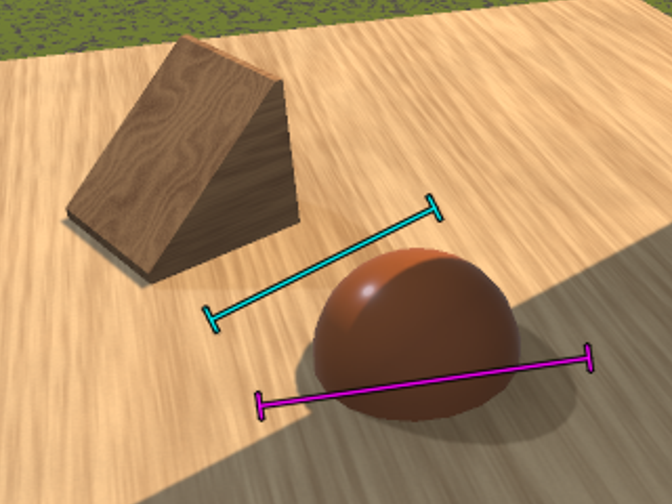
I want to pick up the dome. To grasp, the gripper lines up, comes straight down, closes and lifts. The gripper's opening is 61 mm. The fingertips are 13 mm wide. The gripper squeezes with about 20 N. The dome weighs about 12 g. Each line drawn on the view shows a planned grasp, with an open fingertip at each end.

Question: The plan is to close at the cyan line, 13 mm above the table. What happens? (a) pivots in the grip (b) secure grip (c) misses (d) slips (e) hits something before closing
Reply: c
